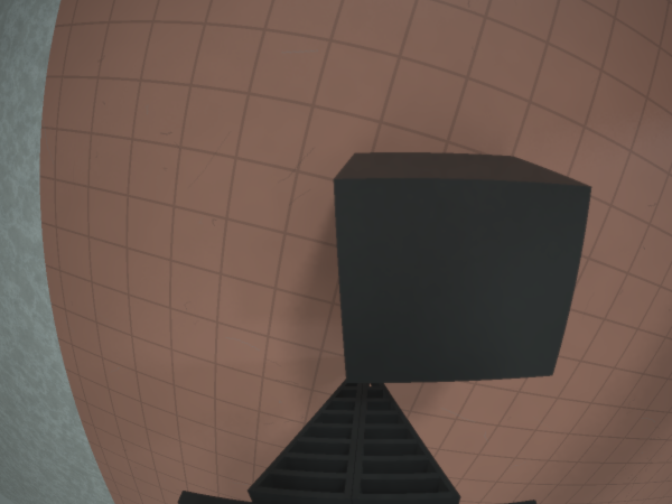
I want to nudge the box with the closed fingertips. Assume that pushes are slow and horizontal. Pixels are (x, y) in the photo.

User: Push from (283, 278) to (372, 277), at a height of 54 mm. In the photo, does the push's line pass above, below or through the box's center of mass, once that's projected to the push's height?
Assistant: Through it

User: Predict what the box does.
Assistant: It slides along with almost no turn.
